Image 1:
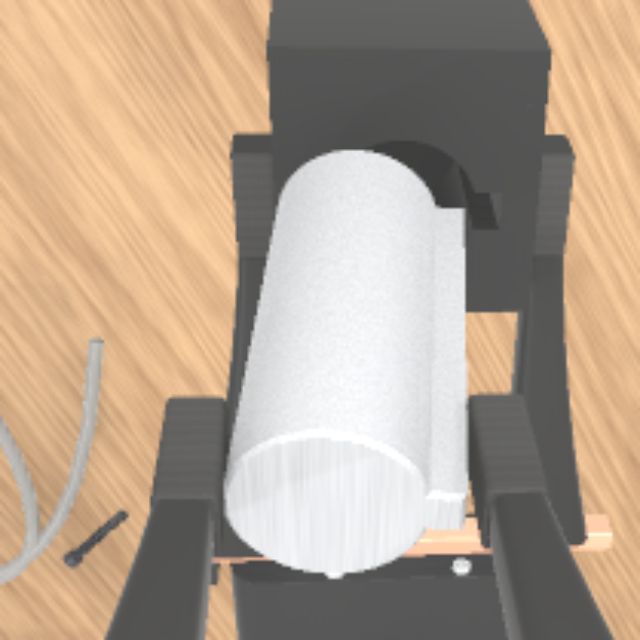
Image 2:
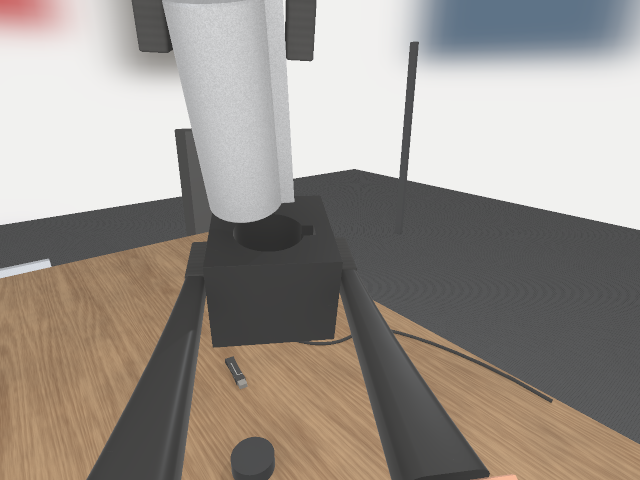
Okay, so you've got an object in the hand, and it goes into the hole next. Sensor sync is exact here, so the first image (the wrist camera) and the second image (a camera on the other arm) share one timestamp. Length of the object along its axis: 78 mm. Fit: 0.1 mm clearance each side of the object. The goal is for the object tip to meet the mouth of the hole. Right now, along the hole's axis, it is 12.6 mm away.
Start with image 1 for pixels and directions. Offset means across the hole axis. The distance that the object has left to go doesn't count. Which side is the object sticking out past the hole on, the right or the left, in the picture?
left
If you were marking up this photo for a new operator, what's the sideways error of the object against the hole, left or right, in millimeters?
Left, 9 mm
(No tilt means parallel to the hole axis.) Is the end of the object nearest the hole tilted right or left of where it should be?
right
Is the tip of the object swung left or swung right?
It's swung right.
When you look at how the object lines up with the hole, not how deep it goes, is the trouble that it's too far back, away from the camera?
No
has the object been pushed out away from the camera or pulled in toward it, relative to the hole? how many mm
pulled in toward the camera, 6 mm
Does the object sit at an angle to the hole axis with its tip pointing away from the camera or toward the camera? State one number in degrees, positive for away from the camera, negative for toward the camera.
-7
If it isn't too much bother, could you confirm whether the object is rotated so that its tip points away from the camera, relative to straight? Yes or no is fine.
No
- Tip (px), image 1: [358, 217]
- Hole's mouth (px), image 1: [401, 211]
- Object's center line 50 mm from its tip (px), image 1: [340, 385]
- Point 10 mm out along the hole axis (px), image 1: [404, 233]
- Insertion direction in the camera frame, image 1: [-0.10, -0.58, 0.81]
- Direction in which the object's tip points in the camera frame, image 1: [-0.01, -0.68, 0.74]
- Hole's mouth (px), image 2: [268, 231]
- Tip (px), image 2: [246, 201]
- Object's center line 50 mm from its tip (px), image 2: [228, 86]
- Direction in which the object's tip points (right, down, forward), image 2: [0.01, 0.77, 0.64]
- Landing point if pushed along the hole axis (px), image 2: [247, 226]
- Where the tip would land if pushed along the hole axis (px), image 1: [356, 190]
